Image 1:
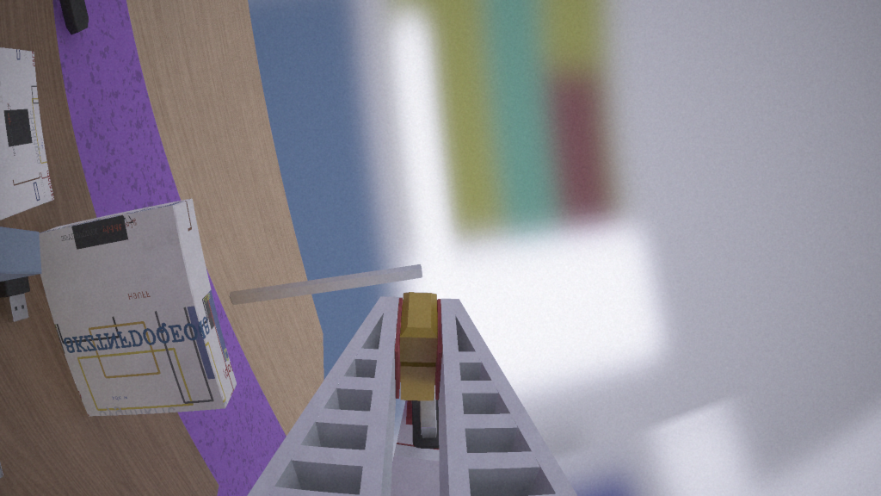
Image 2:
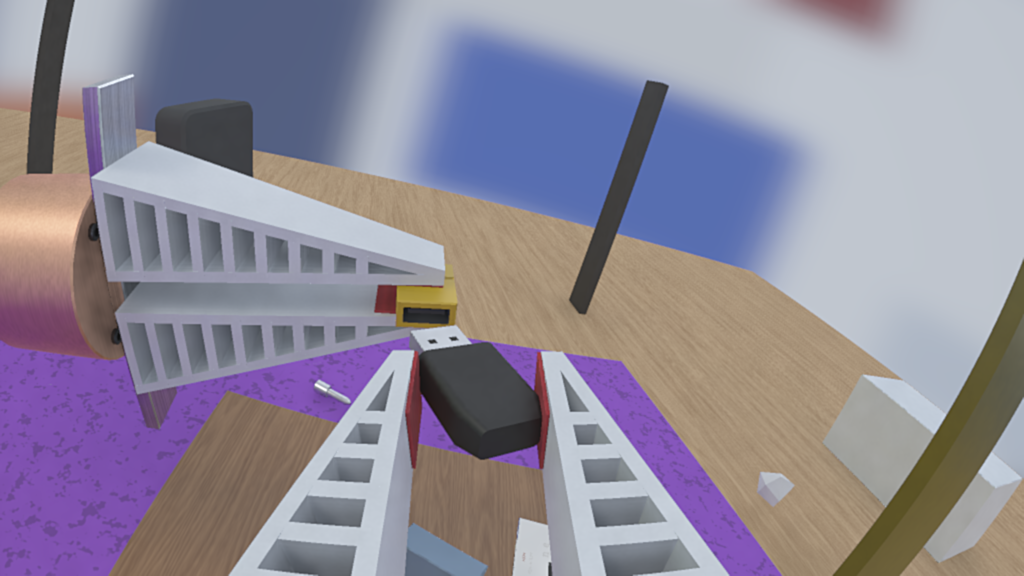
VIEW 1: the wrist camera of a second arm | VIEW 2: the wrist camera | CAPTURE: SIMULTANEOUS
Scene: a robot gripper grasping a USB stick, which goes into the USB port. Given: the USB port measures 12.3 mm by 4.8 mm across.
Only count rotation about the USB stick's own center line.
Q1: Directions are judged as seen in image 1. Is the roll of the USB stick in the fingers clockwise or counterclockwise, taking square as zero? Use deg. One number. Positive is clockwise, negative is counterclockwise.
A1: -9
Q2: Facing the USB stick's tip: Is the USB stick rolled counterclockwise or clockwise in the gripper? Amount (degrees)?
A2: Counterclockwise, 9 deg
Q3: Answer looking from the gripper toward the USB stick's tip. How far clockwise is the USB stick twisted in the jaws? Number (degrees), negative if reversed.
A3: 9
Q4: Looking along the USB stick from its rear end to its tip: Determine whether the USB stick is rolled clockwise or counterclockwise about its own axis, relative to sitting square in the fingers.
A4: Clockwise
